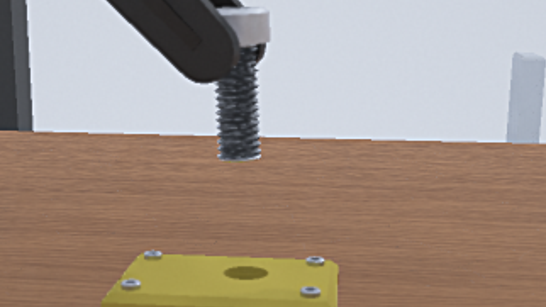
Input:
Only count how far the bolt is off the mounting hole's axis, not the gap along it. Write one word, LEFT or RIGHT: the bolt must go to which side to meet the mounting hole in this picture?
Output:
RIGHT

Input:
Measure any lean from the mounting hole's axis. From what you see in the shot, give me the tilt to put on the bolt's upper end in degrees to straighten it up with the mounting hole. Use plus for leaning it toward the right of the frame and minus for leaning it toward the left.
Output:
3°

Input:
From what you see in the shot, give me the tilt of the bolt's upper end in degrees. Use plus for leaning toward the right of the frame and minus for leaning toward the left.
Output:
-3°
